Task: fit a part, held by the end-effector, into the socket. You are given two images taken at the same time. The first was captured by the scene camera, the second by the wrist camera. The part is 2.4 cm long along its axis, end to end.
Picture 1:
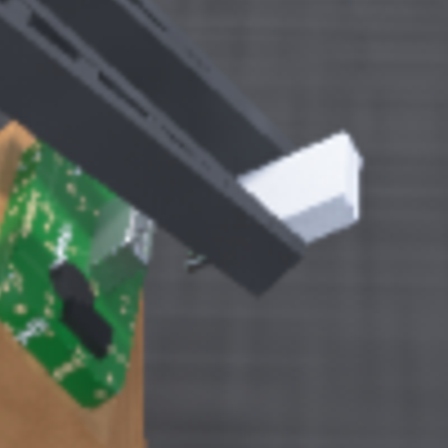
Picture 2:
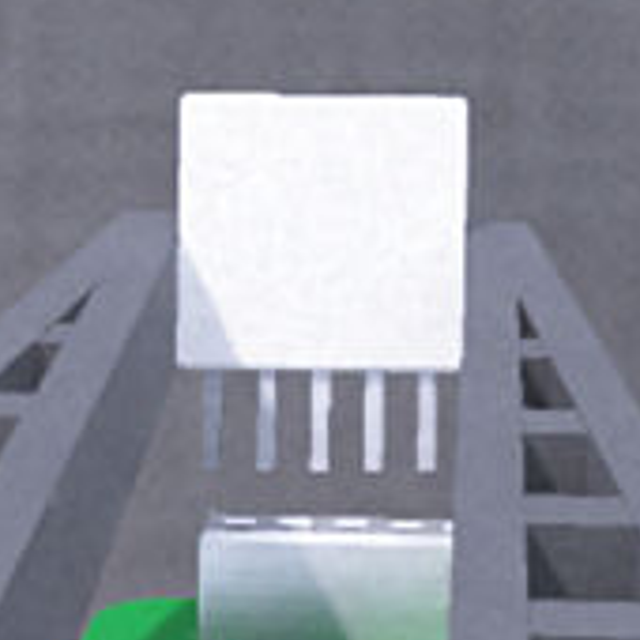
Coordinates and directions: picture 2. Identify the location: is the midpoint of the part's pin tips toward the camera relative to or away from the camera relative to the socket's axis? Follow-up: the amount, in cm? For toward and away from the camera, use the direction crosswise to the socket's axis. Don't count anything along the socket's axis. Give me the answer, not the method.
Away, 0.76 cm
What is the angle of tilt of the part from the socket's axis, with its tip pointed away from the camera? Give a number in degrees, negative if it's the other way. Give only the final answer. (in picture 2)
-13.3
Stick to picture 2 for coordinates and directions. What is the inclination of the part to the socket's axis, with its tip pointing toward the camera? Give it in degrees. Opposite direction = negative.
13.3
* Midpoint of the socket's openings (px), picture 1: (145, 219)
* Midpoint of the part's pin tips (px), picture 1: (191, 243)
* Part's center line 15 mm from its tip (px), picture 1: (289, 202)
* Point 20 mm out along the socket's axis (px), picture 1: (258, 137)
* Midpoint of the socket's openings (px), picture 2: (350, 526)
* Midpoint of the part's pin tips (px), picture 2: (319, 470)
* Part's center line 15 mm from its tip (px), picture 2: (323, 242)
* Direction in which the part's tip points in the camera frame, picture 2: [-0.01, 0.99, -0.10]
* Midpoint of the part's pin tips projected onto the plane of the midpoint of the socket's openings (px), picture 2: (319, 492)
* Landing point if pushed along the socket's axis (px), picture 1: (182, 249)
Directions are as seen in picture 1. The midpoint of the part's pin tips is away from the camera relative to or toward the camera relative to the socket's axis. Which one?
Away
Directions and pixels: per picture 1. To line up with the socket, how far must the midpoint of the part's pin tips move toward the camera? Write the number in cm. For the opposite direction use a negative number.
0.48
